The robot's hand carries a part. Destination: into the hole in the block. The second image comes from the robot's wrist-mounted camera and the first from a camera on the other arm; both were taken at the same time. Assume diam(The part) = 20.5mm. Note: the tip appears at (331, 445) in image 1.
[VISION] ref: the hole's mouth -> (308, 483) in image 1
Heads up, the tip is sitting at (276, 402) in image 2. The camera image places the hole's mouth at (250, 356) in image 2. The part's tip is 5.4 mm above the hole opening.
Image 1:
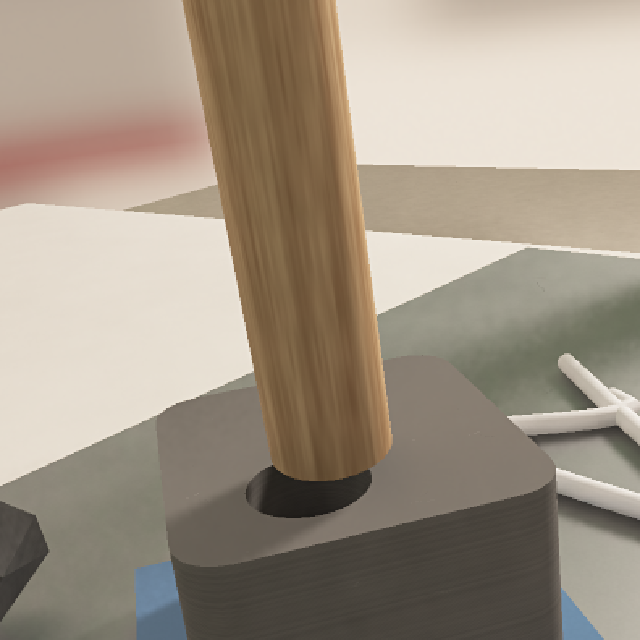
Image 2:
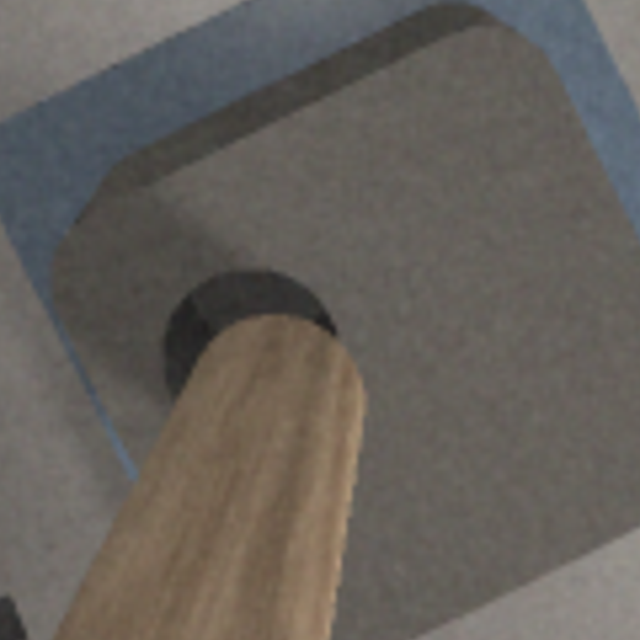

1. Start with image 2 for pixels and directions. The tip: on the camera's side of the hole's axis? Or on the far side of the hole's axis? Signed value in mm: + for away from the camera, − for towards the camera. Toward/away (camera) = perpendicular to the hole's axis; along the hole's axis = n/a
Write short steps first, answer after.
Image 2: tip at (276, 402), hole at (250, 356)
Image 1: tip at (331, 445), hole at (308, 483)
Let g be the gap along the axis, d the offset away from image 2's camera, and s the offset to the right in image 2
s ≈ 3.4 mm
In image 2 it looks 4.8 mm out along the axis: 0.27 g + 0.96 d - 0.03 s = 4.8
In image 1 it looks 5.6 mm out along the axis: 0.88 g - 0.19 d + 0.44 s = 5.6
Solving: g = 5.4 mm, d = 3.6 mm
Answer: 3.6

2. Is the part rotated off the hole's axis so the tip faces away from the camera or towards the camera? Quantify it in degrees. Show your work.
If it were straight, the part would be seen about 17° from end-on
It's seen about 18° from end-on
Its rear end leans 18 - 17 = 1° away from the camera, so its tip points towards the camera
Answer: towards, 1°

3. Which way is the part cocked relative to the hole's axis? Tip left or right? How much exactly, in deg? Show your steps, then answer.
Tip at (276, 402)
50 mm back along its center line: (217, 580)
If it were straight, that would be at (268, 581)
The difference has a component of 50.8 px left
At about 11.65 px/mm, that's 50.8 / 11.65 = 4.4 mm
Its rear end leans asin(4.4 / 50) = 5° that way, so its tip points right
Answer: right, 5°

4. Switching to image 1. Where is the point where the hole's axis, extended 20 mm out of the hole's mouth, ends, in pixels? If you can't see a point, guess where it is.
(292, 372)

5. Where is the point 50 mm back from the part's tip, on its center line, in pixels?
(283, 150)

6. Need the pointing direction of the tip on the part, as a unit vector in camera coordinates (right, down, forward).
[0.13, 0.91, 0.40]

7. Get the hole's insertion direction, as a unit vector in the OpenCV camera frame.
[0.11, 0.94, 0.32]

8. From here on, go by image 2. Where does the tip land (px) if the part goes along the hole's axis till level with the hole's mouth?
(277, 388)

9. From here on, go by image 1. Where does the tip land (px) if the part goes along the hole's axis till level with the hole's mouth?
(335, 474)

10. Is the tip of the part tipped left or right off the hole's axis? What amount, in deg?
right, 1°
